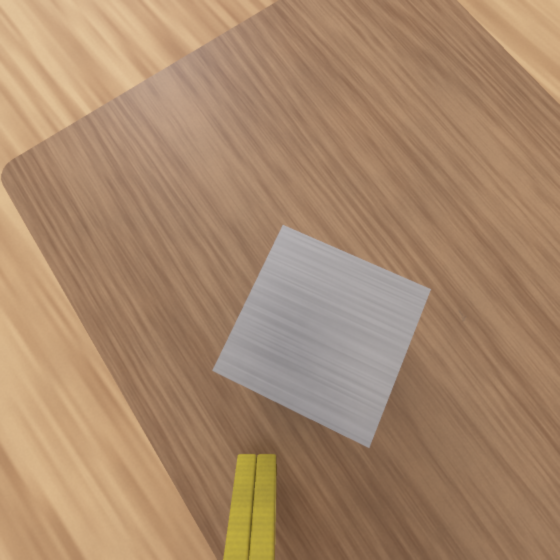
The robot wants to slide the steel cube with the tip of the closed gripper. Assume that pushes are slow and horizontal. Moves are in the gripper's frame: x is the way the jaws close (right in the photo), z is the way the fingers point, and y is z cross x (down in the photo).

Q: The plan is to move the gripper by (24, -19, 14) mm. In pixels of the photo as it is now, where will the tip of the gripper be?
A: (329, 383)

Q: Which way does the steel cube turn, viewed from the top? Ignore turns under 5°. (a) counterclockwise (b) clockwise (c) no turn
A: a

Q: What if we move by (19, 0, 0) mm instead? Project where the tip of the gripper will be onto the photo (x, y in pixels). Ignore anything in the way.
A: (315, 461)

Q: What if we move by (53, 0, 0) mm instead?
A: (423, 460)
